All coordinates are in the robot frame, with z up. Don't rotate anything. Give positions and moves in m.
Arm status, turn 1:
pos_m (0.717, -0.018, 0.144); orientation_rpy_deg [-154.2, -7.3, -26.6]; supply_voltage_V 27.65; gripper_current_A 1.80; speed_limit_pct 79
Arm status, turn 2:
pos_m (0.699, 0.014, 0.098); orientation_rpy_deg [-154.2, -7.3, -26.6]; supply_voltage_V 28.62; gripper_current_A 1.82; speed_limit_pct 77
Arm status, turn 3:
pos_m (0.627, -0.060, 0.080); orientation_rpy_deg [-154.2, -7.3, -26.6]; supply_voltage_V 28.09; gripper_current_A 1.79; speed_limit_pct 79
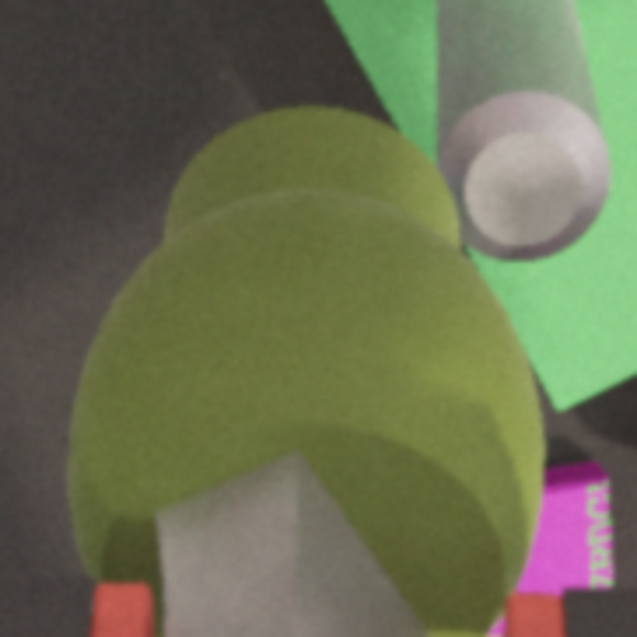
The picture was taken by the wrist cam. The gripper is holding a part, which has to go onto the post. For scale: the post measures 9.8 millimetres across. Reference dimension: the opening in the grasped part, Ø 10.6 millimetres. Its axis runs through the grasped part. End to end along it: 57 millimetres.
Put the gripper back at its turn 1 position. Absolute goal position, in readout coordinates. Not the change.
(0.717, -0.018, 0.144)
